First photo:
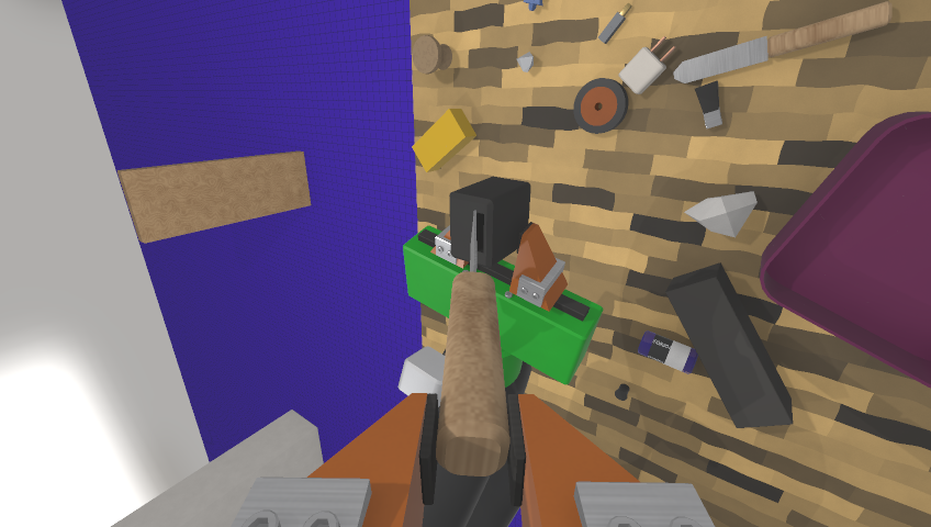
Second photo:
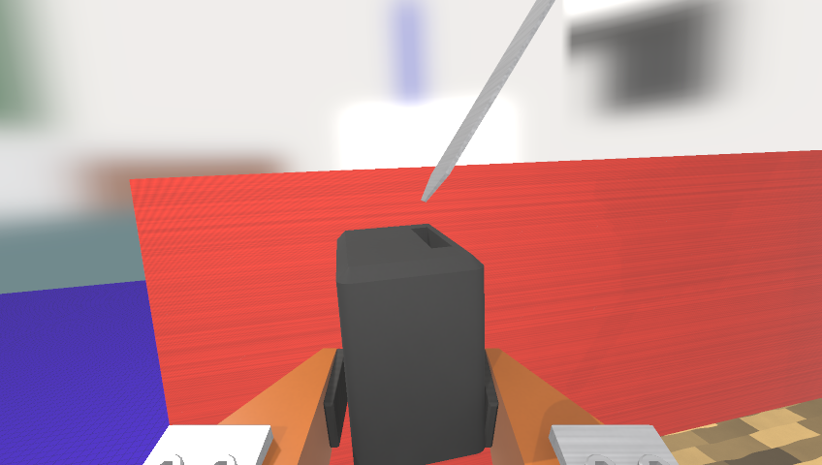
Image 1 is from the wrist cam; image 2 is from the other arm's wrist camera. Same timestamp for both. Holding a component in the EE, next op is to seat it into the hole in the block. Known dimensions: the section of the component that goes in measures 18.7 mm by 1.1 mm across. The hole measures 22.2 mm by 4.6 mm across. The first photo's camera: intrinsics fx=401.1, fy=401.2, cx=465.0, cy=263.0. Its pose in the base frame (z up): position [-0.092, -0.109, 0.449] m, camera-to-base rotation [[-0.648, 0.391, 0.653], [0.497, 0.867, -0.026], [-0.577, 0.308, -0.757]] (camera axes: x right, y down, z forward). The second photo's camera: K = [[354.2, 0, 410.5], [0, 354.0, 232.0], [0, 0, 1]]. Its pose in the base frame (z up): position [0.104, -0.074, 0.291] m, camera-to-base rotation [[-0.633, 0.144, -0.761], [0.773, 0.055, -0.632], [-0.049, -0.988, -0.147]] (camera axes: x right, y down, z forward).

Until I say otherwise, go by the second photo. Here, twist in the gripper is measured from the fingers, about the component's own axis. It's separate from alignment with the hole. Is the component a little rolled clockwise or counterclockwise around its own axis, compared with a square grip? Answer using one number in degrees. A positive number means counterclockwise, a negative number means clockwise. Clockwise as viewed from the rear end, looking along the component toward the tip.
-5

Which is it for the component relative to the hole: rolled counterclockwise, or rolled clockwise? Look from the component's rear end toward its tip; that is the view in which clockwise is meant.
clockwise

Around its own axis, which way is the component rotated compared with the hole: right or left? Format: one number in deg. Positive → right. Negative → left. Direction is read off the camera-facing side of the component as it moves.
-5

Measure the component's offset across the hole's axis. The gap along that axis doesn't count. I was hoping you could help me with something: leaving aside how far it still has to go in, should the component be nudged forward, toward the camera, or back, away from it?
forward

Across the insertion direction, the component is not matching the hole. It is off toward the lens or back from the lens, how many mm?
Back from the lens, 8 mm.

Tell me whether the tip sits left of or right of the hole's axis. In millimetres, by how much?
1 mm left

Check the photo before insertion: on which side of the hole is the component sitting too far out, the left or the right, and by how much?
The left, 1 mm

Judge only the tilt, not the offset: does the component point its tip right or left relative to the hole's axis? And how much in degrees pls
34° left

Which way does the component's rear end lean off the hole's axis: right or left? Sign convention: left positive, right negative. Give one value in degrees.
-34

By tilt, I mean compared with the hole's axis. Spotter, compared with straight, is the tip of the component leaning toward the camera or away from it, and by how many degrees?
Toward the camera, 10°

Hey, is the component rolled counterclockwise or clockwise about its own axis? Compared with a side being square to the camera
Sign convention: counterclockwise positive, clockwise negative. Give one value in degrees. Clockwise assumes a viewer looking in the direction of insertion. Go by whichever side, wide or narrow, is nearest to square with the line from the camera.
9

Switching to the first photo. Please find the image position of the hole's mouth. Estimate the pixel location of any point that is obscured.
[480, 233]

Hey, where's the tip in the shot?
[473, 222]

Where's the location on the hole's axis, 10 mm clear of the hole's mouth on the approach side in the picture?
[469, 239]

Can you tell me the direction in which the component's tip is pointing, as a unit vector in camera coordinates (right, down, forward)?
[0.02, -0.43, 0.90]

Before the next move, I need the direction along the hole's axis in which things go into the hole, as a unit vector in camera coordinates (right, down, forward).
[0.59, -0.36, 0.72]

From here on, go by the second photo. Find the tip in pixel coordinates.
[423, 201]

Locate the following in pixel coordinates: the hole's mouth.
[429, 236]

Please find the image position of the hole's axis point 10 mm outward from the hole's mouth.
[427, 195]

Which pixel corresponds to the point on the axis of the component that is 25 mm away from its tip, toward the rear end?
[473, 117]

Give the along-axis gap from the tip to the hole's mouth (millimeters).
8

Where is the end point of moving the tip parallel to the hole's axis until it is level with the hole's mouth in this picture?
[424, 229]

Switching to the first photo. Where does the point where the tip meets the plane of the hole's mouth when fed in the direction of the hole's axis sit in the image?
[481, 218]
